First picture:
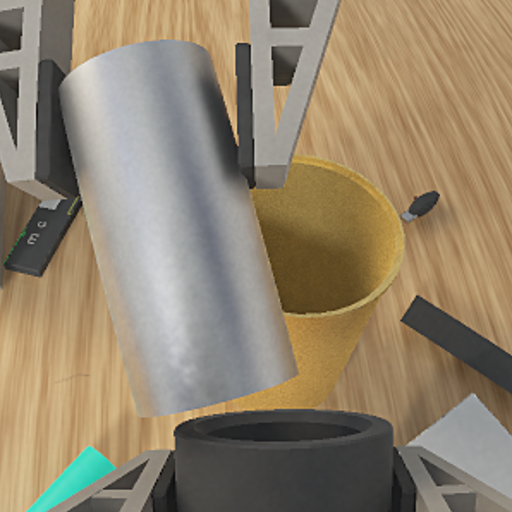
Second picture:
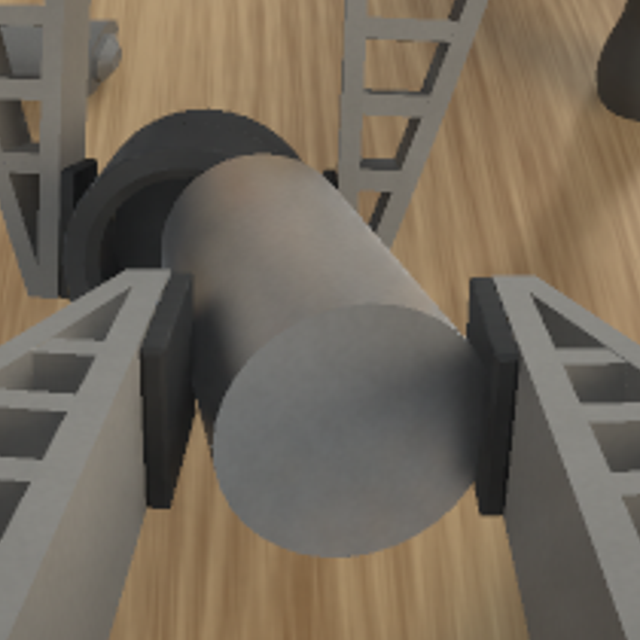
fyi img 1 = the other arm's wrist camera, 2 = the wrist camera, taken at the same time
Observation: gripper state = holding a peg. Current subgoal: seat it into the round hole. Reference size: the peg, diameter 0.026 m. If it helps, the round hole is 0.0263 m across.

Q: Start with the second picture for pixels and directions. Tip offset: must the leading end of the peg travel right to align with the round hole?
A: No
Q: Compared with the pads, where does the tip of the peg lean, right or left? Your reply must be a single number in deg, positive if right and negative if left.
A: -14
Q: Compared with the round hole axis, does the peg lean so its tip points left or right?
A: Left
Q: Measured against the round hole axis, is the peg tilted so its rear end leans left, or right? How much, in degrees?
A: Right, 13°
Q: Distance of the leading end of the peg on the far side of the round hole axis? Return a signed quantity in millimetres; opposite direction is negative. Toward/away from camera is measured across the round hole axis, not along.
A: -8.2
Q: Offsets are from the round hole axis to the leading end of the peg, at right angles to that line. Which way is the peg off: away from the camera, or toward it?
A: toward
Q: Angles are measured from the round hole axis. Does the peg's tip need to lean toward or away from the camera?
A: It needs to lean toward the camera.
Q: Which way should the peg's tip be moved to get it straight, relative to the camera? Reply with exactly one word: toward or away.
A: toward
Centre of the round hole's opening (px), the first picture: [283, 424]
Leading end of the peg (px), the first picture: [218, 393]
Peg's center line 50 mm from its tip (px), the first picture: [139, 96]
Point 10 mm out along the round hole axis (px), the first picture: [282, 364]
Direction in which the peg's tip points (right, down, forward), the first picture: [0.26, 0.97, 0.04]
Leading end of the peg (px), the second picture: [258, 248]
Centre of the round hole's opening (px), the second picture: [188, 270]
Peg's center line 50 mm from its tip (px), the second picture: [349, 421]
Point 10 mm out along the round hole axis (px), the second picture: [178, 296]
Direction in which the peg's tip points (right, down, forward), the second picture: [-0.15, -0.19, 0.97]
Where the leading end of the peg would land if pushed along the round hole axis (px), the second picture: [261, 234]
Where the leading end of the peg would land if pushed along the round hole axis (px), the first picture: [219, 431]
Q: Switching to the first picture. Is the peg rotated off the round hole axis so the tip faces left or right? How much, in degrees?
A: Right, 14°
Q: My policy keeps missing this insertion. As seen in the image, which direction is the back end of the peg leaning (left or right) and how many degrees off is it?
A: Left, 14 degrees
